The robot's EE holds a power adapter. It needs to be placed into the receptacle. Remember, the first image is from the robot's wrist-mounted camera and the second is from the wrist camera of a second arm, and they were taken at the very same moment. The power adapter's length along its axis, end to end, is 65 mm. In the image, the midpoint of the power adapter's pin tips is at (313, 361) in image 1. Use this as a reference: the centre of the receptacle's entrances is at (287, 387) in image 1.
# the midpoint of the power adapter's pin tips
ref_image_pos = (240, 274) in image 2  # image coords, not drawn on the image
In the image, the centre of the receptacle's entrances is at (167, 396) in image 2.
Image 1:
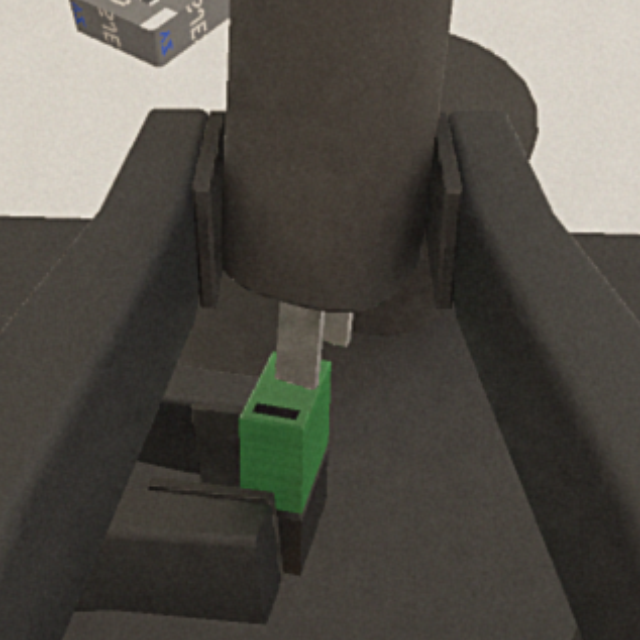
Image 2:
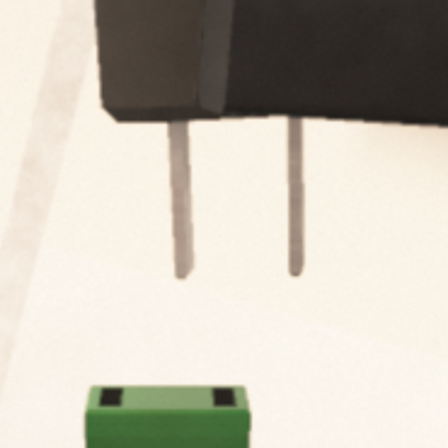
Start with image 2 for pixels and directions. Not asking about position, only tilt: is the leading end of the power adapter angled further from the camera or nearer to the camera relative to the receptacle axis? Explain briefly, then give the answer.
Leading end at (240, 274)
10 mm back along its center line: (238, 181)
If it were straight, that would be at (243, 181)
The difference has a component of 0.5 px further from the camera
At about 1.2 px/mm, that's 0.5 / 1.2 = 0.4 mm
Its rear end leans asin(0.4 / 10) = 2° that way, so its leading end points nearer to the camera
Answer: Nearer

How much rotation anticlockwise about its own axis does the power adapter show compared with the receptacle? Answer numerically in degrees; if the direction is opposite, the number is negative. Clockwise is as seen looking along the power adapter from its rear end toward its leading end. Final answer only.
-8

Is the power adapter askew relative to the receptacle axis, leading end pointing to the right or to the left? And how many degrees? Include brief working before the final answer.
Leading end at (240, 274)
10 mm back along its center line: (238, 181)
If it were straight, that would be at (243, 181)
The difference has a component of 4.8 px to the left
At about 9.13 px/mm, that's 4.8 / 9.13 = 0.5 mm
Its rear end leans asin(0.5 / 10) = 3° that way, so its leading end points to the right
Answer: 3° right

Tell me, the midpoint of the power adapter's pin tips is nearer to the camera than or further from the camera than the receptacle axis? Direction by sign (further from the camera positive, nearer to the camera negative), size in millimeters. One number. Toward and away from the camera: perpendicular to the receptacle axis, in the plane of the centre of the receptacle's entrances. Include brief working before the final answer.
Image 2: leading end at (240, 274), receptacle at (167, 396)
Image 1: leading end at (313, 361), receptacle at (287, 387)
Let g be the gap along the axis, d the offset away from image 2's camera, and s the offset to the right in image 2
s ≈ 8.1 mm
In image 2 it looks 13.7 mm out along the axis: 0.96 g + 0.28 d - 0.01 s = 13.7
In image 1 it looks 3.9 mm across the axis (right is positive): 0.96 d - 0.3 s = 3.9
Solving: g = 12.4 mm, d = 6.6 mm
Answer: 6.6

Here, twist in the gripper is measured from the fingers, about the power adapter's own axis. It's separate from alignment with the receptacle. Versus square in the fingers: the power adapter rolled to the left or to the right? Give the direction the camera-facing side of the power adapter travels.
Left

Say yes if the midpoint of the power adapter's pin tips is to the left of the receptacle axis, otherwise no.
No

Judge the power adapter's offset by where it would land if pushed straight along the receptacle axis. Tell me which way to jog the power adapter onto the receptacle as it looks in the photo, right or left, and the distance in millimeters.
Left, 8.1 millimeters

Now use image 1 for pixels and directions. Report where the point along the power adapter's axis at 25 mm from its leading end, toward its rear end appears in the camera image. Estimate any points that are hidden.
(325, 213)

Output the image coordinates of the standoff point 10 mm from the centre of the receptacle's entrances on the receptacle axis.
(287, 337)

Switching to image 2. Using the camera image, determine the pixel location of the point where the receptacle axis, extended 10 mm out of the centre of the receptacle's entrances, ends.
(167, 307)

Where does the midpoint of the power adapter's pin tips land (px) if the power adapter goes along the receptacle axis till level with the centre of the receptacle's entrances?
(238, 381)

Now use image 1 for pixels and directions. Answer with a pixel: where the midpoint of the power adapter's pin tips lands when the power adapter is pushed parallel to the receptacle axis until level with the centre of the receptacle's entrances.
(311, 425)
